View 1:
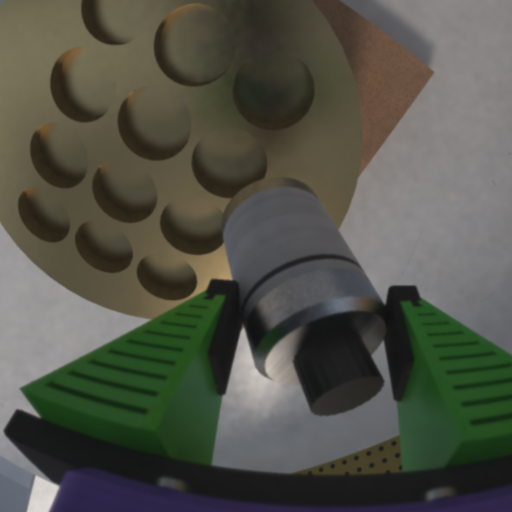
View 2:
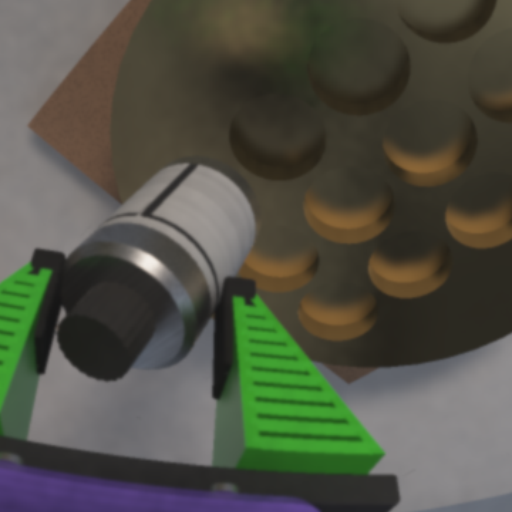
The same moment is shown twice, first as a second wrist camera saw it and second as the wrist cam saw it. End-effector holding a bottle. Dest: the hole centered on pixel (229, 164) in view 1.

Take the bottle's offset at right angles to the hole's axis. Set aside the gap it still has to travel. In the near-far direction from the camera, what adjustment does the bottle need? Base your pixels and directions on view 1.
Move it farther from the camera.

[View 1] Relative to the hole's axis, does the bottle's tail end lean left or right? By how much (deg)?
Right, 12°

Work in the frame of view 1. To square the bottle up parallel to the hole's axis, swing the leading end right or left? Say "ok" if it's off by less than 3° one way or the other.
Right

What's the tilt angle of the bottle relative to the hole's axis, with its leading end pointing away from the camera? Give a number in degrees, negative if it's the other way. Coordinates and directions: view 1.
-4

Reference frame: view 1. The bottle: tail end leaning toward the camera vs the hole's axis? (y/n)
No

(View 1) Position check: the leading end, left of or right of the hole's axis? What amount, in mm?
Right, 17 mm
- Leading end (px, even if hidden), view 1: [270, 218]
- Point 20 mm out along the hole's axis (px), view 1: [225, 185]
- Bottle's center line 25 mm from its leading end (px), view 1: [293, 272]
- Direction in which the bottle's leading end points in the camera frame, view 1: [-0.33, -0.51, 0.80]
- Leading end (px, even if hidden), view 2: [205, 208]
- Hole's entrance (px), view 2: [277, 138]
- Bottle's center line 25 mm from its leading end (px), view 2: [170, 252]
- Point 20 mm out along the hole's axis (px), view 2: [273, 168]
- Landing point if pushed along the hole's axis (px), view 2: [228, 130]
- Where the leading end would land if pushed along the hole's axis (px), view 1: [267, 160]
